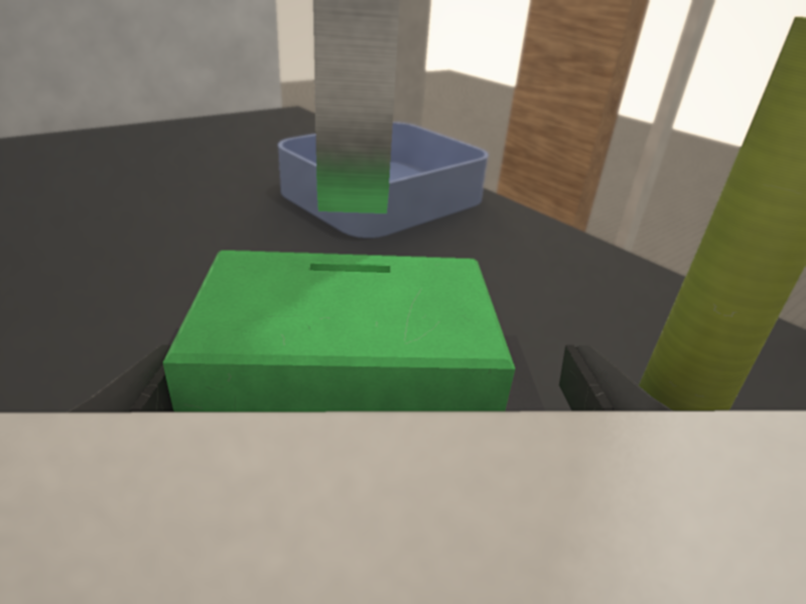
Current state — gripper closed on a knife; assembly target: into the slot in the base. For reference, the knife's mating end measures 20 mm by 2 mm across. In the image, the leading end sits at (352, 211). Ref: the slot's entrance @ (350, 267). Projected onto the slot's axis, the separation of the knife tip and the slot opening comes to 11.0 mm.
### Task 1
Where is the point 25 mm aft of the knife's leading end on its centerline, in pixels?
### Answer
(354, 123)
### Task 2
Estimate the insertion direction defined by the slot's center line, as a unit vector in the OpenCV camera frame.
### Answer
[-0.07, 0.84, 0.54]
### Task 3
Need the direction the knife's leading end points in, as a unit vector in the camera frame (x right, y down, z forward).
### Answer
[-0.07, 0.84, 0.54]
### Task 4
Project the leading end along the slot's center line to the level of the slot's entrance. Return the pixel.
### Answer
(352, 245)
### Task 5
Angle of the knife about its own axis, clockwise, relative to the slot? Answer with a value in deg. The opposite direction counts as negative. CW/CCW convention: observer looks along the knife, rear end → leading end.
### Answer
-1
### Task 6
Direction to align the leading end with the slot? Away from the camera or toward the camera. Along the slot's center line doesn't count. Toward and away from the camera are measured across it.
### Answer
toward
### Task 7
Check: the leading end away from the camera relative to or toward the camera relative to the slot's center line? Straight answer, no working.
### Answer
away
